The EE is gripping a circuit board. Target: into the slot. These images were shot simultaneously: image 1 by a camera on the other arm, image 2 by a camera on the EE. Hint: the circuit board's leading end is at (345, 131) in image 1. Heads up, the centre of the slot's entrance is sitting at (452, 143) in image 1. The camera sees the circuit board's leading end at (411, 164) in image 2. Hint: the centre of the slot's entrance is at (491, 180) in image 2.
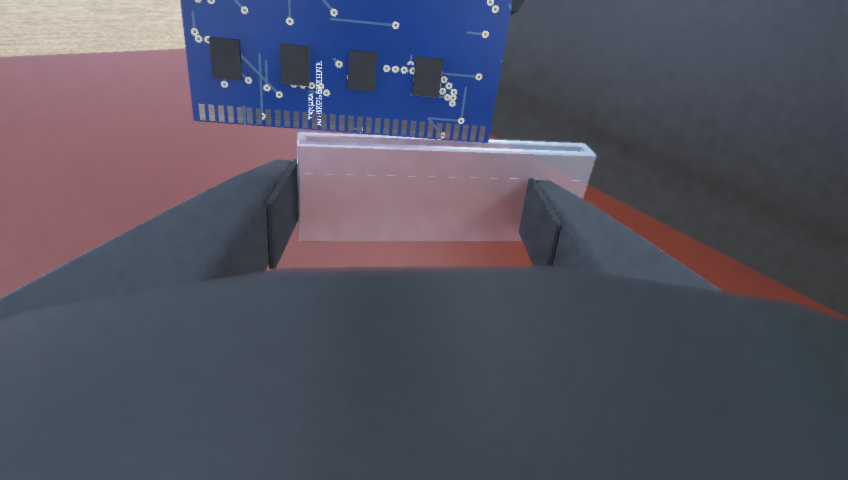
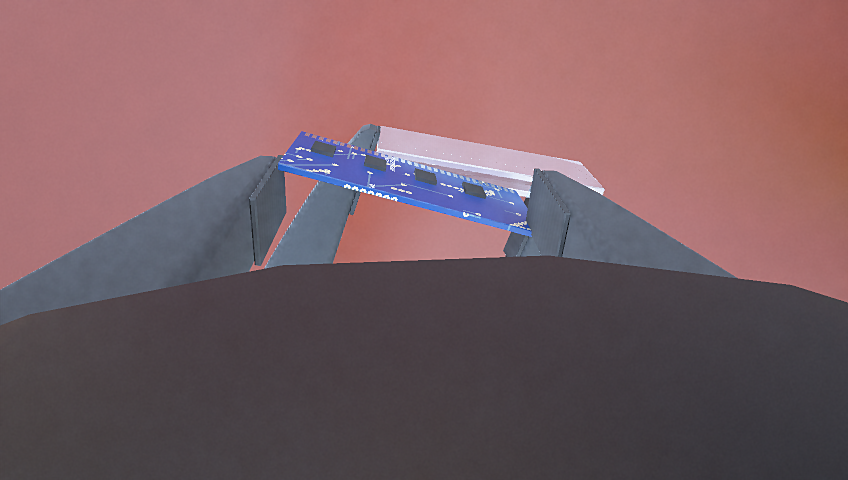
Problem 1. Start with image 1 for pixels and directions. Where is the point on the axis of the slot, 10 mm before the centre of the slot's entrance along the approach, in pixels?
(458, 102)
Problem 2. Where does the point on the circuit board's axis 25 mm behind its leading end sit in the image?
(349, 13)
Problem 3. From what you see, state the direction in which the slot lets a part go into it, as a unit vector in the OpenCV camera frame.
[-0.11, 0.83, 0.55]
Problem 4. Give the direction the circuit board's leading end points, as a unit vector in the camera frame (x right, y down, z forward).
[-0.10, 0.86, 0.49]
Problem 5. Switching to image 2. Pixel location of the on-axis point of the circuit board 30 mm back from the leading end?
(415, 197)
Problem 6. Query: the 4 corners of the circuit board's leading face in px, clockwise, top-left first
(305, 132), (512, 189), (510, 194), (304, 137)
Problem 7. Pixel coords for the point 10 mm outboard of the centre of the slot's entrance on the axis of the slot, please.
(496, 192)
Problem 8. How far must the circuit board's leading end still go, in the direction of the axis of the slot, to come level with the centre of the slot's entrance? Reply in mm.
1.4 mm
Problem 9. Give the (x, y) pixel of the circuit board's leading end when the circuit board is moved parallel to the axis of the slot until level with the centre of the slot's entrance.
(411, 162)
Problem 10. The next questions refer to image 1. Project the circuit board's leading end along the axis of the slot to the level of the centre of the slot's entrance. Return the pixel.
(345, 137)
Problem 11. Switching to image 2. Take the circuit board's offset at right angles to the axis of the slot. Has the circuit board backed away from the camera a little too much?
No
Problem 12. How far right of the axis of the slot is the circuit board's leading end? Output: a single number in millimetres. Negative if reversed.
-22.1
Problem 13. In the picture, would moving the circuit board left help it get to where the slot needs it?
No
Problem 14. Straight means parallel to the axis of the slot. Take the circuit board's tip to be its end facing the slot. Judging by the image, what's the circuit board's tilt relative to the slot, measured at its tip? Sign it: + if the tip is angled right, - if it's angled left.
-2°
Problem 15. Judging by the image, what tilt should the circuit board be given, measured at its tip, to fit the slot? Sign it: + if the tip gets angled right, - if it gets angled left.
2°
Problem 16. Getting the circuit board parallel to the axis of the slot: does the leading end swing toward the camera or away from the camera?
toward
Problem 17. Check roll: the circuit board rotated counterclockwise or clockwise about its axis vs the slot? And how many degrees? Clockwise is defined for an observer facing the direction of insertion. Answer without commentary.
clockwise, 6°
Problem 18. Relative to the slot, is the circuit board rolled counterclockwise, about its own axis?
no
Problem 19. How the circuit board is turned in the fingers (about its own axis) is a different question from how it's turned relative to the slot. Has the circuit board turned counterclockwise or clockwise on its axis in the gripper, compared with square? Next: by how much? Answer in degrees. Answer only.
clockwise, 13°
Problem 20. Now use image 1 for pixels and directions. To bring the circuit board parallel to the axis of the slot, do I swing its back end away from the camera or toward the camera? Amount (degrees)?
toward, 4°
